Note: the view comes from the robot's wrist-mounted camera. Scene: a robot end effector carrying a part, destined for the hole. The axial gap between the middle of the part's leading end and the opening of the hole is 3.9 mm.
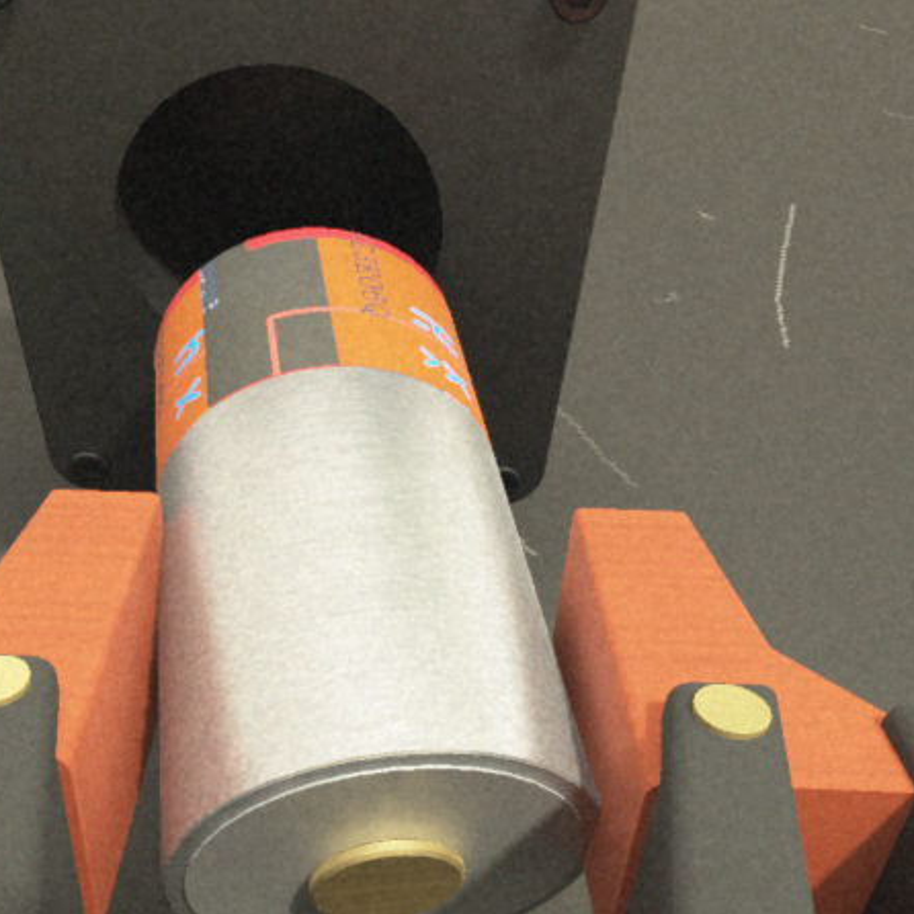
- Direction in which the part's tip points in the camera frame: [-0.11, -0.76, 0.64]

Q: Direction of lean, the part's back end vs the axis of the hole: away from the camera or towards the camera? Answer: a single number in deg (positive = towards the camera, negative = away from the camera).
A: -1
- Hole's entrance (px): (278, 233)
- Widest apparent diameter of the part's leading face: 299 px
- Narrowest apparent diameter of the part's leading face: 242 px
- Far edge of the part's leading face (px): (289, 470)

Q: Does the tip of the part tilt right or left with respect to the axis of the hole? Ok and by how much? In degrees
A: Left, 9°
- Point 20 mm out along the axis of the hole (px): (260, 346)
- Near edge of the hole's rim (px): (297, 66)
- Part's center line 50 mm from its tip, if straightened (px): (266, 736)
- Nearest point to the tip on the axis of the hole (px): (275, 253)
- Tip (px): (306, 361)
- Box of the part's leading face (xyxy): [155, 226, 453, 470]
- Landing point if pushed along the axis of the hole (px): (308, 340)
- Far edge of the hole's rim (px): (263, 366)

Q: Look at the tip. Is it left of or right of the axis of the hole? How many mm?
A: Right, 4.7 mm

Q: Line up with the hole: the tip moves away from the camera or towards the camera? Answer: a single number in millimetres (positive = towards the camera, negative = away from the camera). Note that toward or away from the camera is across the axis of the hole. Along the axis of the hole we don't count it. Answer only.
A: +12.6
